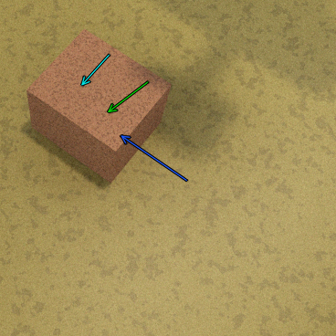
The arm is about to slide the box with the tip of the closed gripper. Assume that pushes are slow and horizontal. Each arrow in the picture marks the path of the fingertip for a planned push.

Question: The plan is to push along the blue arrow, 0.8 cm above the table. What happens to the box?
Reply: It slides along with almost no turn.
